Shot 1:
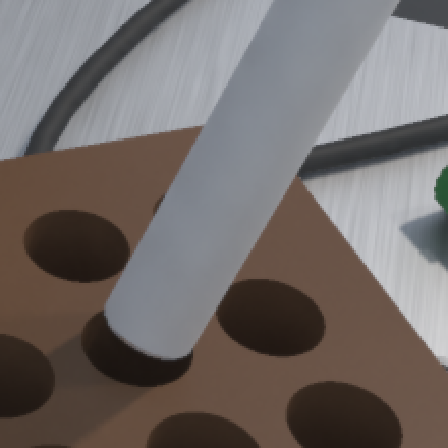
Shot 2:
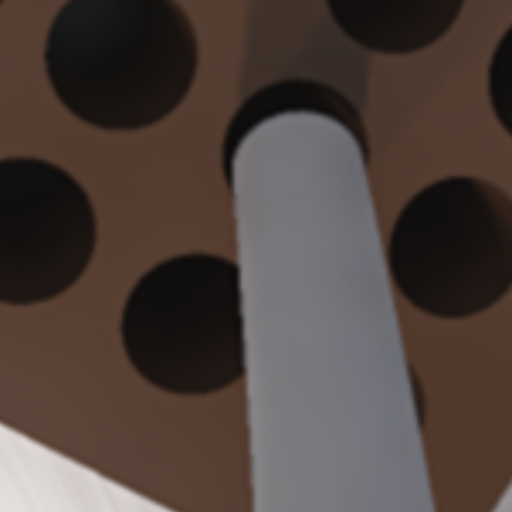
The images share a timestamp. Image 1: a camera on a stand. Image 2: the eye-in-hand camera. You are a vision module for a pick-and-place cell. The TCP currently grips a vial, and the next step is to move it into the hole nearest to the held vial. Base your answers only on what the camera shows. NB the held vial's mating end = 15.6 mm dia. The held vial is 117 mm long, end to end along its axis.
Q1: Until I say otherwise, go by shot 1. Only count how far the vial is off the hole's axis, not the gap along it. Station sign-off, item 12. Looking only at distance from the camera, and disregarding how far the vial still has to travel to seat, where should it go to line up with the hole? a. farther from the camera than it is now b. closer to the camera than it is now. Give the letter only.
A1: b
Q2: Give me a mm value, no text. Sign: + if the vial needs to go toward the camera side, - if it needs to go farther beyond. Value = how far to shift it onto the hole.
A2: 1
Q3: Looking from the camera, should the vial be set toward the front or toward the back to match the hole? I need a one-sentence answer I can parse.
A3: It should be set toward the front.
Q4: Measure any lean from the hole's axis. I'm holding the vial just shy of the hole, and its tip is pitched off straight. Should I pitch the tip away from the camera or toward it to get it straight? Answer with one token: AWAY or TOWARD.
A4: AWAY
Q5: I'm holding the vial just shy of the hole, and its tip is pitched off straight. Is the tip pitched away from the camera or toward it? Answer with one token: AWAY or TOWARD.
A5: TOWARD
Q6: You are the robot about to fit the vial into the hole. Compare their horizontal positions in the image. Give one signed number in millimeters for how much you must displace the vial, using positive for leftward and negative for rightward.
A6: +1 mm
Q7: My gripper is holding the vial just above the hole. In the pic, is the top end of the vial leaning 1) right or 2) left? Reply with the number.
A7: 1
